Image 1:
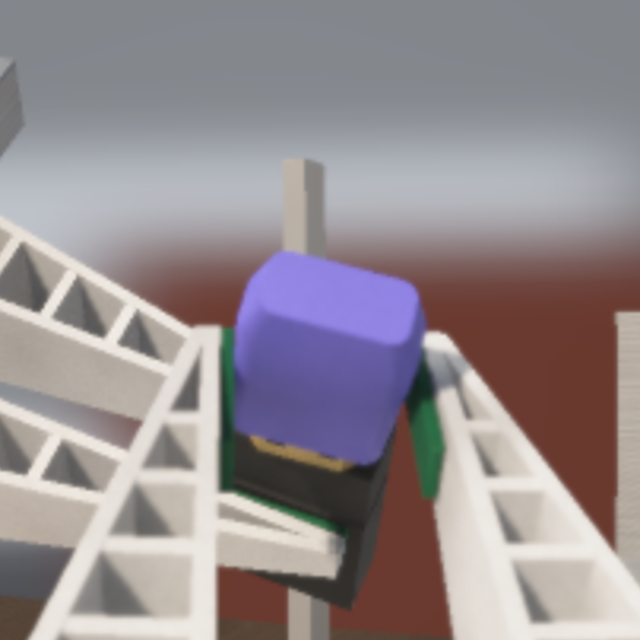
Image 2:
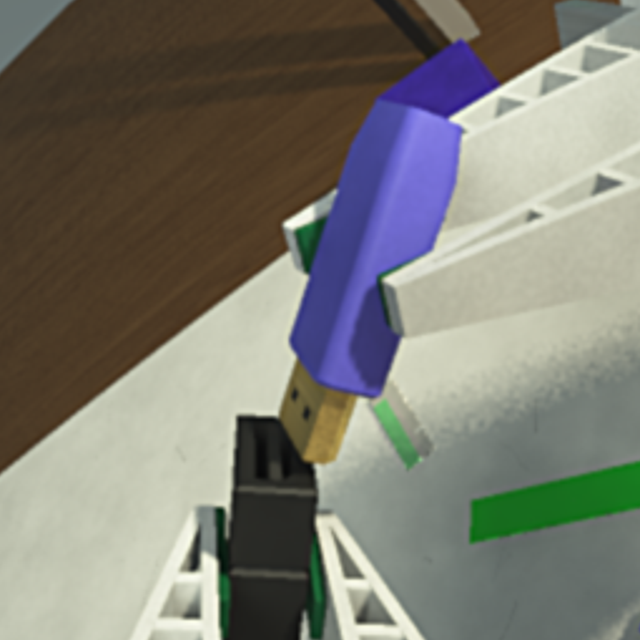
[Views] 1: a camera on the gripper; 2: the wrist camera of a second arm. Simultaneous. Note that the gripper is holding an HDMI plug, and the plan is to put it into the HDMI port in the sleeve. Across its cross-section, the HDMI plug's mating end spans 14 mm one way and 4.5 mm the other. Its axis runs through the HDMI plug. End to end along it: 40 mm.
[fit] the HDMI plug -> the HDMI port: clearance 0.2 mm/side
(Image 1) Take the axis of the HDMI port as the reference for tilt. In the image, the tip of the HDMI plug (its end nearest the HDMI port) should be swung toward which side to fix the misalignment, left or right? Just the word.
right

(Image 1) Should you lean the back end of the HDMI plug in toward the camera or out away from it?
away

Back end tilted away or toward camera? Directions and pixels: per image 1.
toward

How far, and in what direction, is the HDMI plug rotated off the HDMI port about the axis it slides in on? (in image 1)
9 degrees counterclockwise

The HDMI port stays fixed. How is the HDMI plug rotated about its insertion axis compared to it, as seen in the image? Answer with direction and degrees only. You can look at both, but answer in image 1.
counterclockwise 9 degrees

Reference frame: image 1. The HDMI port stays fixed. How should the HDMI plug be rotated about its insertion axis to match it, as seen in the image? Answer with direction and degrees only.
clockwise 9 degrees

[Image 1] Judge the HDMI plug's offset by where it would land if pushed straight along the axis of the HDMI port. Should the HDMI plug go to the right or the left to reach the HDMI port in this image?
The right

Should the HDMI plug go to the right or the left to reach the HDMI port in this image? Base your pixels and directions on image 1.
The right

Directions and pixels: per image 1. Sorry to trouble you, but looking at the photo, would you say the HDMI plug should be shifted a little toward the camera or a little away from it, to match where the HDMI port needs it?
away

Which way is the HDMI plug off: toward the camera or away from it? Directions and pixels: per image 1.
Toward the camera, 4 mm.

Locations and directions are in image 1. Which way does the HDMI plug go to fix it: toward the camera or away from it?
Away from the camera, 4 mm.
